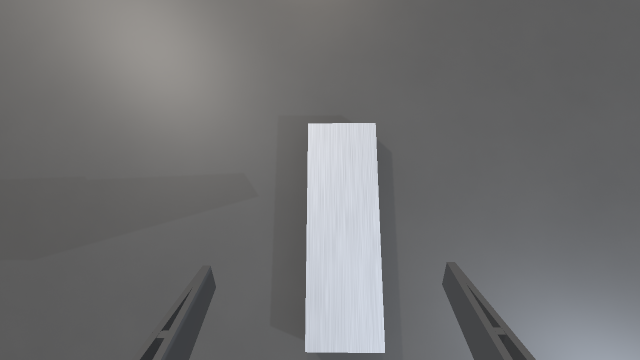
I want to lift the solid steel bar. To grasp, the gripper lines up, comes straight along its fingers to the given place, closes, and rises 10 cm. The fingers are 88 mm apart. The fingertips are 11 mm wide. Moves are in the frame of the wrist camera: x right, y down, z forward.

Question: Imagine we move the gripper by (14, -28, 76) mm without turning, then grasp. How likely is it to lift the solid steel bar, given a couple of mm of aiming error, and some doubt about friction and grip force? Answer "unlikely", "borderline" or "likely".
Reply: likely
